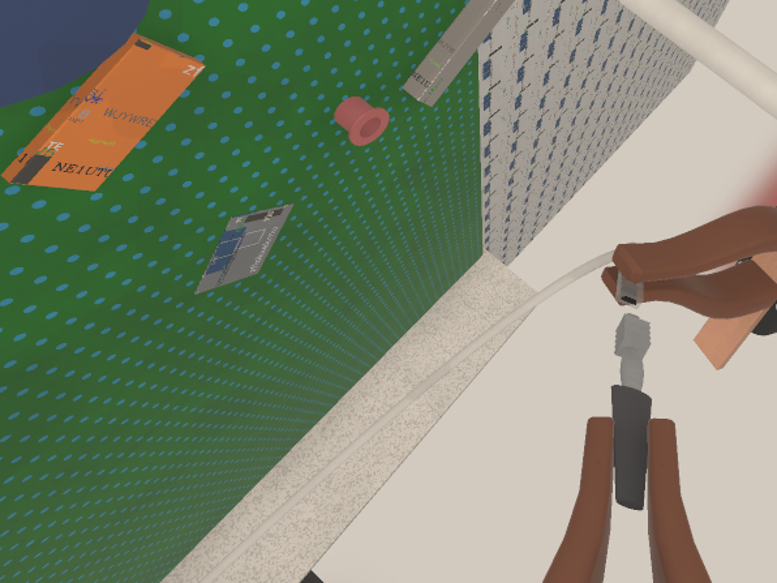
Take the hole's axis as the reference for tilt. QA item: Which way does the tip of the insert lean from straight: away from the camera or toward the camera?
The tip leans 3° away from the camera.

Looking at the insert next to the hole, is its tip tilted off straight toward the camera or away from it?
Its tip is tilted off away from the camera.

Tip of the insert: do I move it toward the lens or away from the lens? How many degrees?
Toward the lens, 3°

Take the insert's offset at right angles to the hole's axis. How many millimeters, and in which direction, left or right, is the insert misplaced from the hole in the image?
1.4 mm, right

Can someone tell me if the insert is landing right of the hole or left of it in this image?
It's landing right of it.
